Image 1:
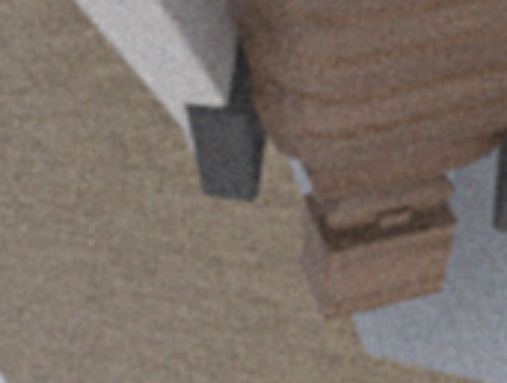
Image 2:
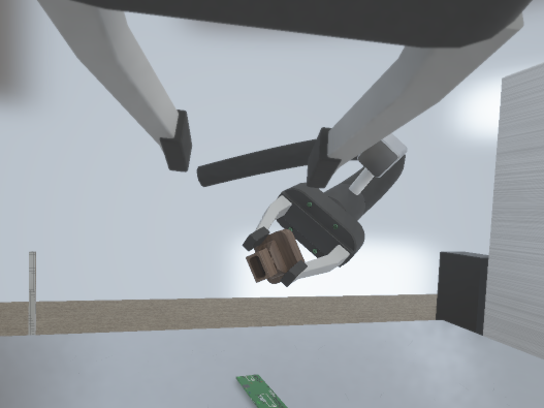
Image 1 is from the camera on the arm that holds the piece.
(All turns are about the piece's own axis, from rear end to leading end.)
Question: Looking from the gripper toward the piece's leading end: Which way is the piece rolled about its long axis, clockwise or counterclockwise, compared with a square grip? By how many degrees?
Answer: counterclockwise, 26°
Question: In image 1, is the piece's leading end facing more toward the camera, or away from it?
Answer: away
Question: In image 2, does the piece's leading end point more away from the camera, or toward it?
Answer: toward
